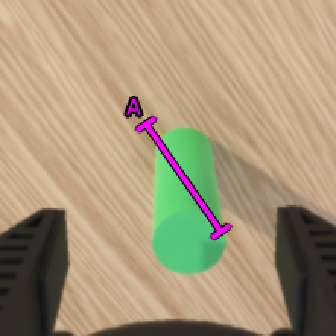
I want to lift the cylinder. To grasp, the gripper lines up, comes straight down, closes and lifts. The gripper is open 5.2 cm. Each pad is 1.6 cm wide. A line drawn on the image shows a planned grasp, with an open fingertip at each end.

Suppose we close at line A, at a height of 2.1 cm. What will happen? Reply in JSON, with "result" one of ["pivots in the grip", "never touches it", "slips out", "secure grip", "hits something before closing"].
{"result": "secure grip"}
